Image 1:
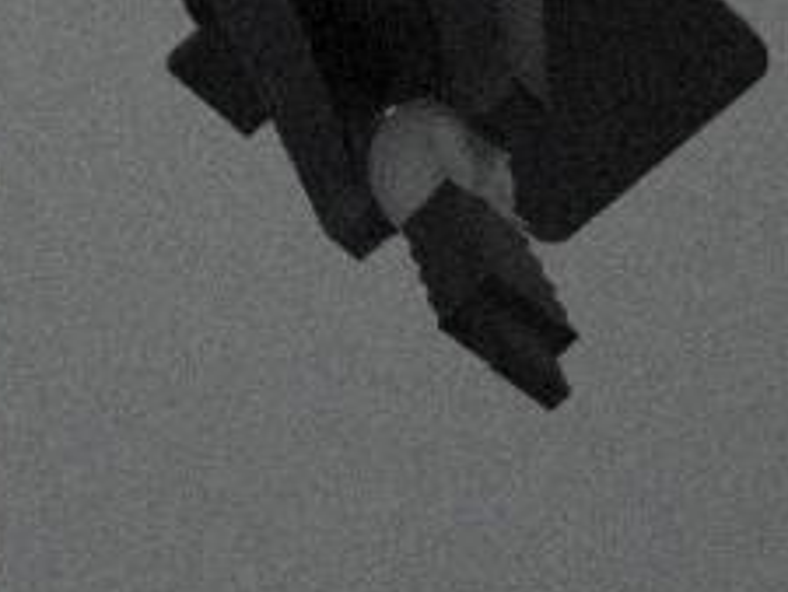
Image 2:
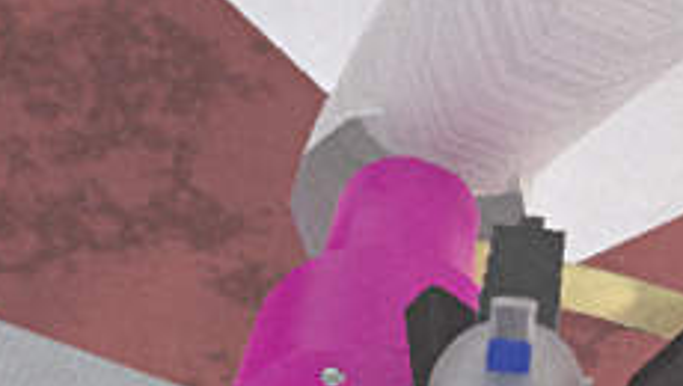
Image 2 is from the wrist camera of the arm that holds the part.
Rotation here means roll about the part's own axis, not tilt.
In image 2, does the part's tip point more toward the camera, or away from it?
Away

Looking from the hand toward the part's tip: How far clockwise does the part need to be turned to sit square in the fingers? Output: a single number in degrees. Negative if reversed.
-5.0
